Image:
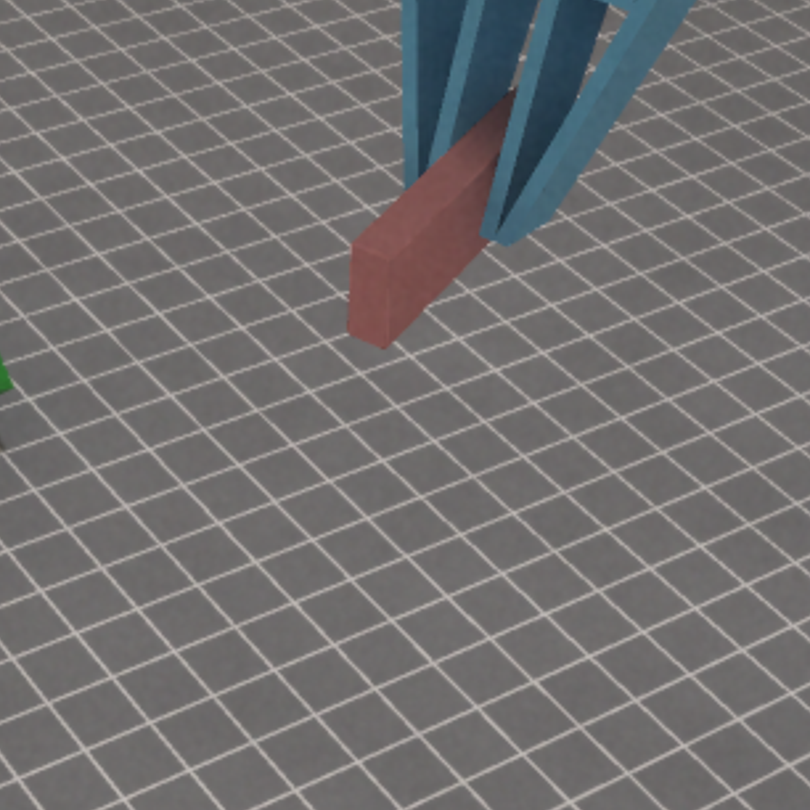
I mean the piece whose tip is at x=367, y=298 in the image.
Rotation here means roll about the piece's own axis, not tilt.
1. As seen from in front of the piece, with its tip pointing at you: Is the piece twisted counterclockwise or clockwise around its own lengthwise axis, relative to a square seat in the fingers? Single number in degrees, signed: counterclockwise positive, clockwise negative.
3

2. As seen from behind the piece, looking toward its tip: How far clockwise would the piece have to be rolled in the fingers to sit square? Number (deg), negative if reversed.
-3
